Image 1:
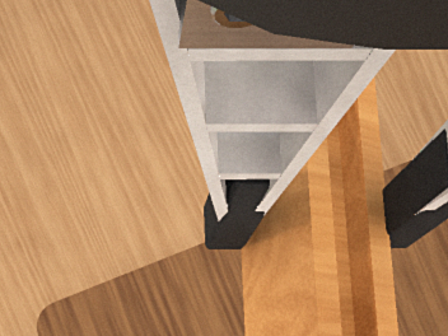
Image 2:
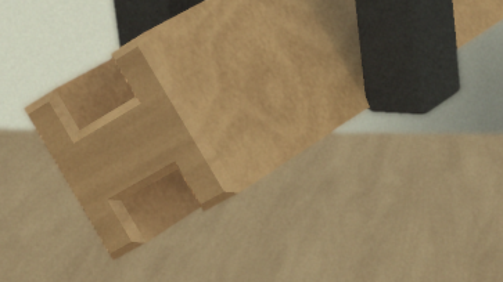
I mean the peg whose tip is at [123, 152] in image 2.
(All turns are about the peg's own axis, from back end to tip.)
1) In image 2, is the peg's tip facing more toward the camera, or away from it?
Toward
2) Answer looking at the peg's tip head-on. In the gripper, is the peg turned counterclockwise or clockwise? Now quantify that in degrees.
Counterclockwise, 28 deg
